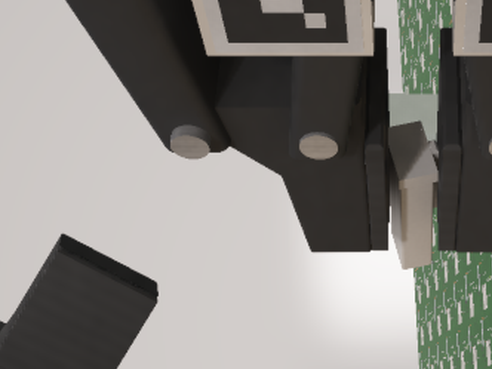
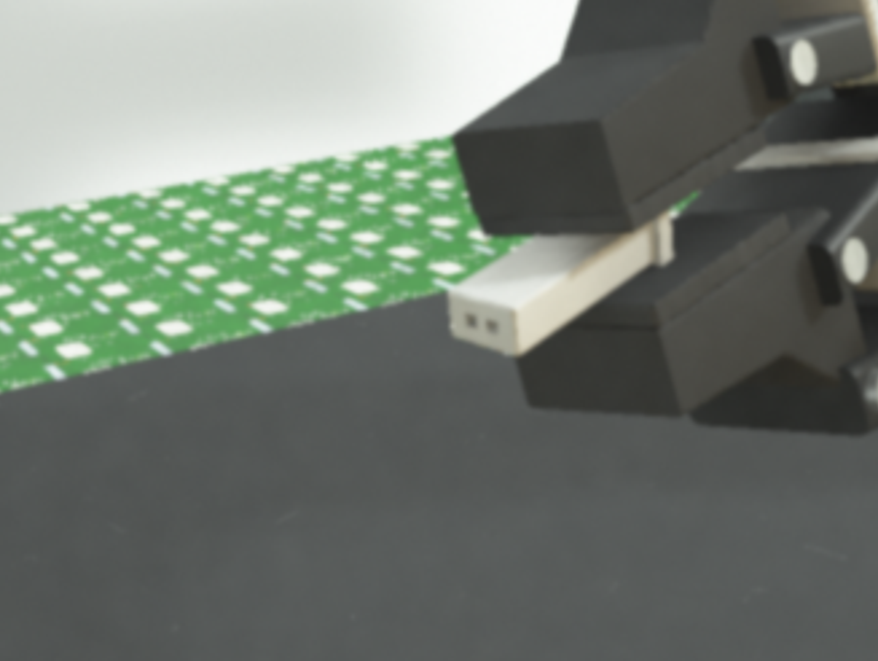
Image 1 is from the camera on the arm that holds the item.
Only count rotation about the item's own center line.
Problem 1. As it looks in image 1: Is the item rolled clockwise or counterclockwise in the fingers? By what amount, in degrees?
14 deg counterclockwise
